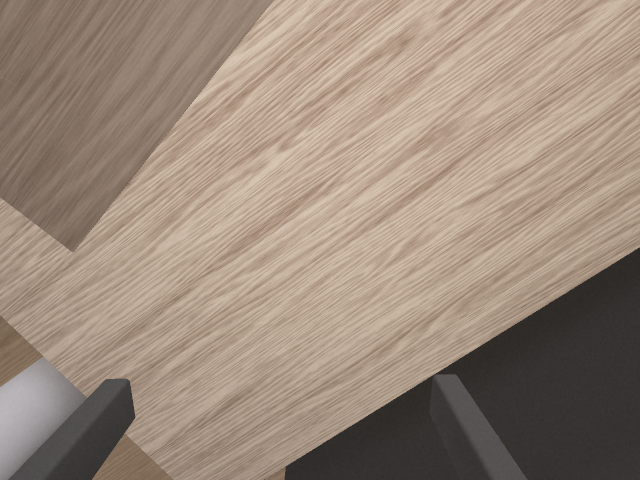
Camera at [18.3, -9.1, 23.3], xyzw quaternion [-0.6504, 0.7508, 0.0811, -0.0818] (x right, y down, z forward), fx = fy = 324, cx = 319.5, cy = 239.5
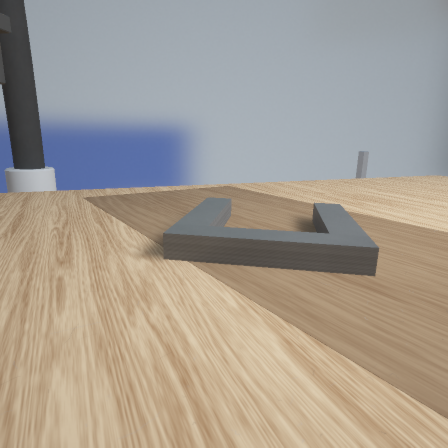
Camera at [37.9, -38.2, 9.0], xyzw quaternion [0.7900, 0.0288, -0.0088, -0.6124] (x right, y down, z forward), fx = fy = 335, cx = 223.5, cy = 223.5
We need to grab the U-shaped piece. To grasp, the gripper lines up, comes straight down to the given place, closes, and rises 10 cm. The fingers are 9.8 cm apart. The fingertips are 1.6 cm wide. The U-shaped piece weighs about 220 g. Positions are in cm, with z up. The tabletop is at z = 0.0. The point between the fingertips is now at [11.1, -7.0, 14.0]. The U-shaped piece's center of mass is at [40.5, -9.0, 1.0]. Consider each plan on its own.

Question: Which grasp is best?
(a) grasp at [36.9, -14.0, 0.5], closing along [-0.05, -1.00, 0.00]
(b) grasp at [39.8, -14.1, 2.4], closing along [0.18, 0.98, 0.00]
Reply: (a)
